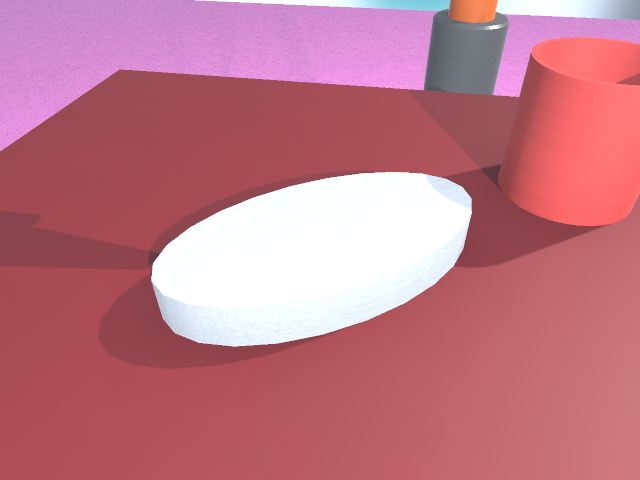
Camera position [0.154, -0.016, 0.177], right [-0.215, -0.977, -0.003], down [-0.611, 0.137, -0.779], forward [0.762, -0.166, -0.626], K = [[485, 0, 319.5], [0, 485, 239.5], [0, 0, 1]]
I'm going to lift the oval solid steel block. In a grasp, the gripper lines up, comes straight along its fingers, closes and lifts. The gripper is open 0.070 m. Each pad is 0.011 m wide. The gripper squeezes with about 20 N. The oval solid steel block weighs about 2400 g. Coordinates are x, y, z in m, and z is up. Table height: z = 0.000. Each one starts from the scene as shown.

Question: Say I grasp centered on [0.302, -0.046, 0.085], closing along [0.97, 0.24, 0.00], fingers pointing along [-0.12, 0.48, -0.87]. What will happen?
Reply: The fingers miss it, and close on air.

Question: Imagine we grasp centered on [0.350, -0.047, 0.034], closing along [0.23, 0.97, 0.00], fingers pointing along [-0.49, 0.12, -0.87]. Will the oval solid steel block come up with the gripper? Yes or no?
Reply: No
